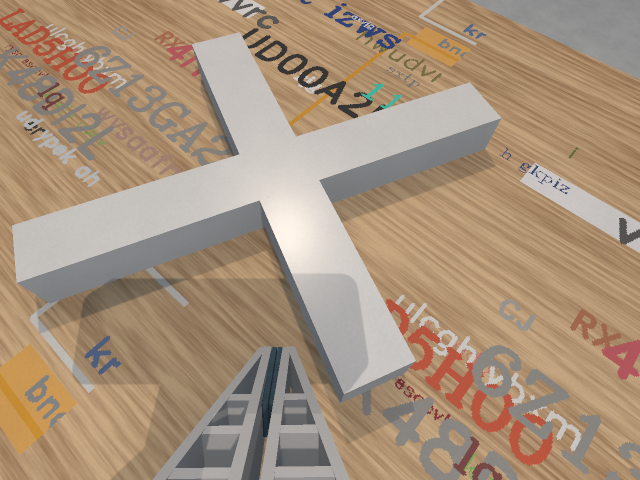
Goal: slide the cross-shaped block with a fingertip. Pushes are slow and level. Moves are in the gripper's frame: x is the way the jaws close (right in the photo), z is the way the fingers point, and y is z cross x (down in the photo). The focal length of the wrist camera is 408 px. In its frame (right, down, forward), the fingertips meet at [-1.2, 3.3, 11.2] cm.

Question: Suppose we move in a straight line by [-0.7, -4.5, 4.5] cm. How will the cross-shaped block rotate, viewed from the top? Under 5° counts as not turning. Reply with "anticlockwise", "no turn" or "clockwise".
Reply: no turn
